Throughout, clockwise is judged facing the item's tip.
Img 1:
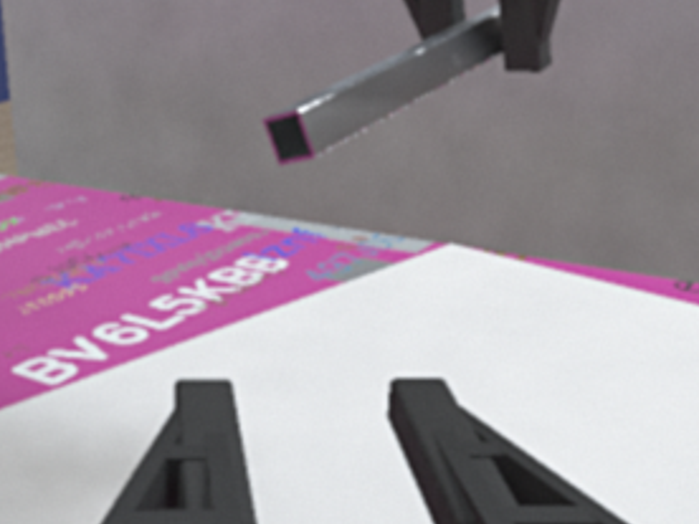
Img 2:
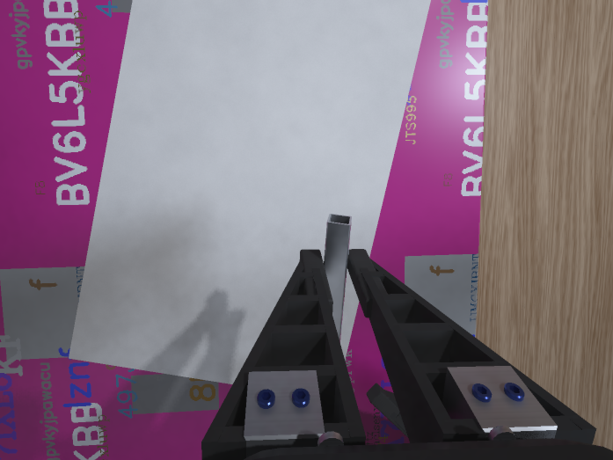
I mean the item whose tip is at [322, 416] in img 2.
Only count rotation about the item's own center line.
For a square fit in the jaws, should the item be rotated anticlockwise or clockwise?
Clockwise

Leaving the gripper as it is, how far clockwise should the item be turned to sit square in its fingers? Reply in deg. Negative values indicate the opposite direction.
16
